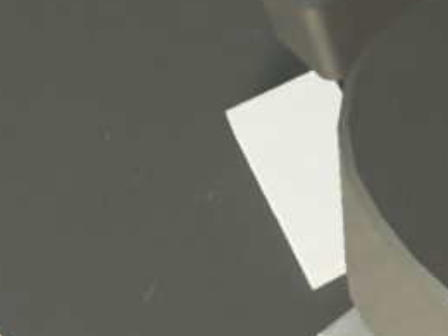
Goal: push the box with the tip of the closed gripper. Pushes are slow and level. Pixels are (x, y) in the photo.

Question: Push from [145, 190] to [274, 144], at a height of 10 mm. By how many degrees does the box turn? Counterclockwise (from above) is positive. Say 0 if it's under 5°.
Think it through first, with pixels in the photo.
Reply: In the photo, it goes mostly right.
The center of mass is at [319, 174].
The push's line passes above the center of mass.
Pushing right, above the center of mass, turns it clockwise.
Answer: -22
